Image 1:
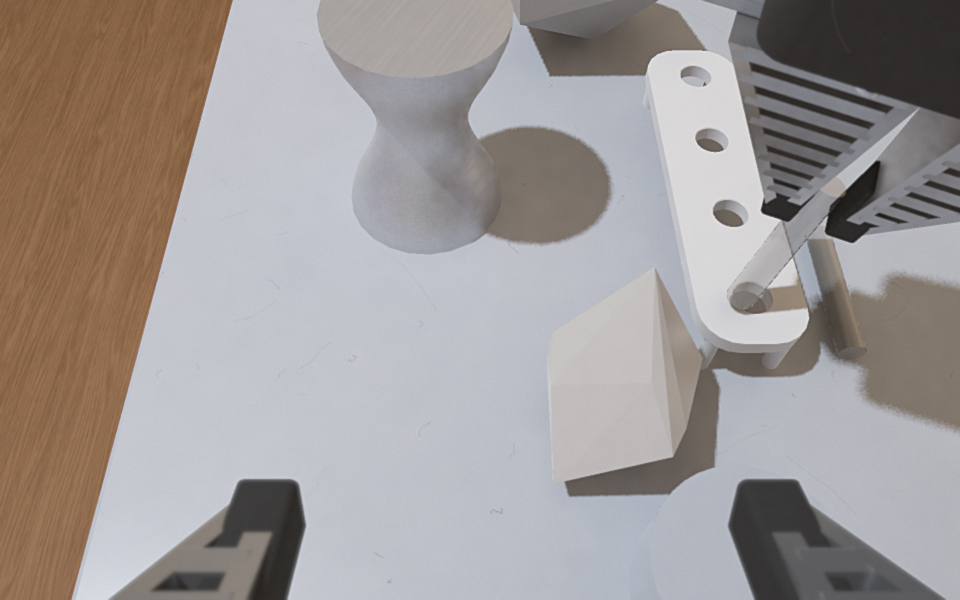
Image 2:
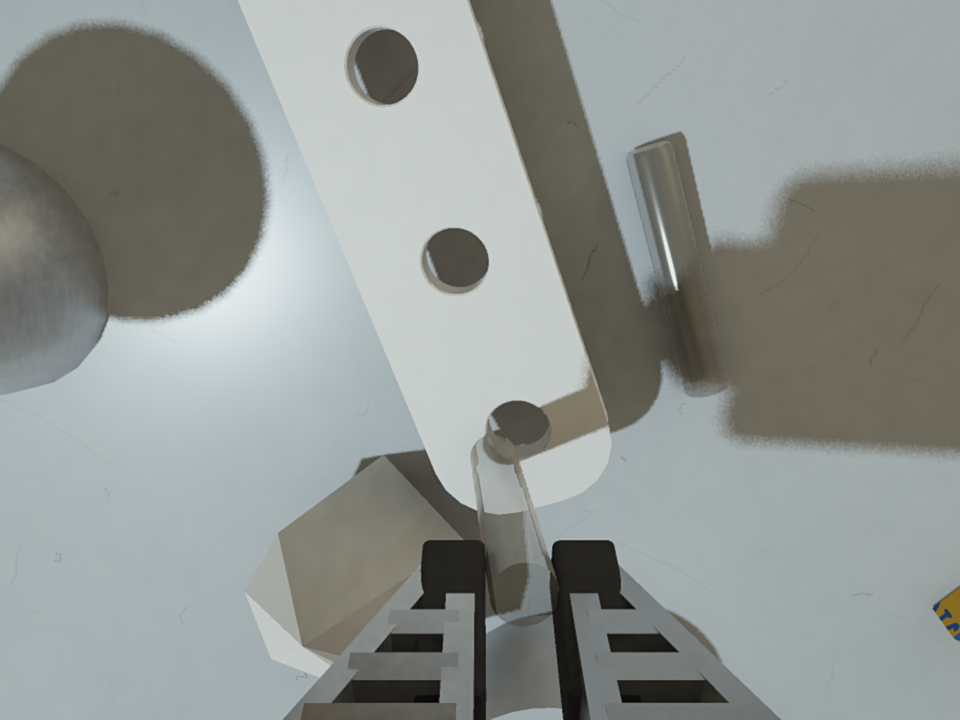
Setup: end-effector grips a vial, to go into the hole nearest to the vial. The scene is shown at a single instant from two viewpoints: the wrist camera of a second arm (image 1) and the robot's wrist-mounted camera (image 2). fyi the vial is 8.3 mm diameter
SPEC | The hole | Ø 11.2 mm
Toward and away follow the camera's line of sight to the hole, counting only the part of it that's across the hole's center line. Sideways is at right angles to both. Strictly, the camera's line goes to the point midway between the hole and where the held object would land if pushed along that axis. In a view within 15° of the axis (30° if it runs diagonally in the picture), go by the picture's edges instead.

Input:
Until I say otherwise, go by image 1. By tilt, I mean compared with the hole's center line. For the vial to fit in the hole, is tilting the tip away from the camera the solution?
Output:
Yes

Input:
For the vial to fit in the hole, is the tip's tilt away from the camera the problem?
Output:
No

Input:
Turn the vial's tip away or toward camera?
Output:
away

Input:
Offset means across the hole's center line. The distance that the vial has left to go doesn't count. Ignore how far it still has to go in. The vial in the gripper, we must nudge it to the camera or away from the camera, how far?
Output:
Away from the camera, 4.8 mm.

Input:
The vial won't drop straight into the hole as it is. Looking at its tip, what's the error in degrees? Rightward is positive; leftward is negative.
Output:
-7°

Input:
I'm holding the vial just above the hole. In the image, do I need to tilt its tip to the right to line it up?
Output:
Yes

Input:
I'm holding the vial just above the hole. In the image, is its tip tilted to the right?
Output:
No

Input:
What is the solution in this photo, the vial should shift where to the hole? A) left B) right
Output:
B

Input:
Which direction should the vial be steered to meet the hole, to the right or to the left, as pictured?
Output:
It should be steered to the right.
